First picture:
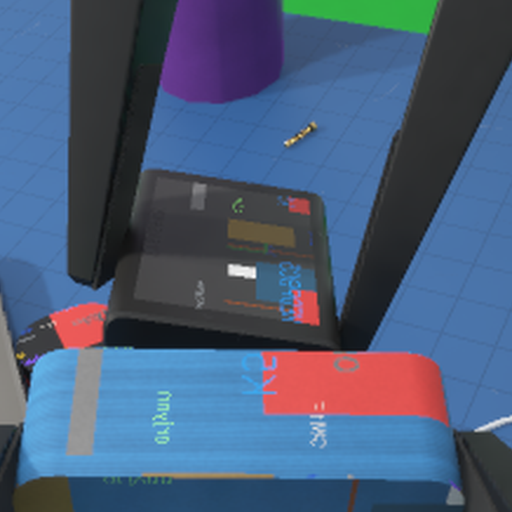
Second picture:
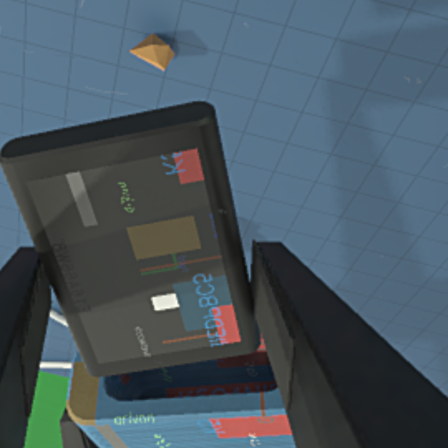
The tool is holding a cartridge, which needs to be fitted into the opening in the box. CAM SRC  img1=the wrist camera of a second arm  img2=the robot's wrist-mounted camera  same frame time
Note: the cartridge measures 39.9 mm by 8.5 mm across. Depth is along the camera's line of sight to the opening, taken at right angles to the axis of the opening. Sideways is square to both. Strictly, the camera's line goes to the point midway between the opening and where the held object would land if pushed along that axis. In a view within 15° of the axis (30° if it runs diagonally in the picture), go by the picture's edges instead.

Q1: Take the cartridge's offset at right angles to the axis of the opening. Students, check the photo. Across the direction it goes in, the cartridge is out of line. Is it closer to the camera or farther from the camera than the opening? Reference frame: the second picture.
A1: Farther
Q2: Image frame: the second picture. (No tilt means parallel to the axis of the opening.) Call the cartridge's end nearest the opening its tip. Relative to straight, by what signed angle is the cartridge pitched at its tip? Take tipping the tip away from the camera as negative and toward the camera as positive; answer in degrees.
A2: +12.8°
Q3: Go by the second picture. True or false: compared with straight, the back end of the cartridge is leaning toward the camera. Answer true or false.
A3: false
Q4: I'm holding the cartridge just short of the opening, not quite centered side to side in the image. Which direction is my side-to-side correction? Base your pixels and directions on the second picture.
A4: Rightward.
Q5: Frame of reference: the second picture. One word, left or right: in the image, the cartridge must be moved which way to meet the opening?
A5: right
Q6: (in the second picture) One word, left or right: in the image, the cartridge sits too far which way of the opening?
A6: left
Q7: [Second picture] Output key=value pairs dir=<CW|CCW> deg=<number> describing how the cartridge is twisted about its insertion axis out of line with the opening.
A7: dir=CCW deg=7.1
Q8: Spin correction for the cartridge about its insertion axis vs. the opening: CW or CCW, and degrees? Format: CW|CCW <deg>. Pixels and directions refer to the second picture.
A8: CW 7.1
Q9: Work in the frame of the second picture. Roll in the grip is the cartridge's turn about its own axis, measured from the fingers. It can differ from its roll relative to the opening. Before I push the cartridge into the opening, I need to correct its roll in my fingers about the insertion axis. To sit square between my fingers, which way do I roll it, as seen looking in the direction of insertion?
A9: Counterclockwise
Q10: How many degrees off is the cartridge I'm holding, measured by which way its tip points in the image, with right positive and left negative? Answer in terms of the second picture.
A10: -8.8°
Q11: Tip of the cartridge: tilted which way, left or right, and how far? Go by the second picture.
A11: 8.8° to the left
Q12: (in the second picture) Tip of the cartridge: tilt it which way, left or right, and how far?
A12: 8.8° to the right
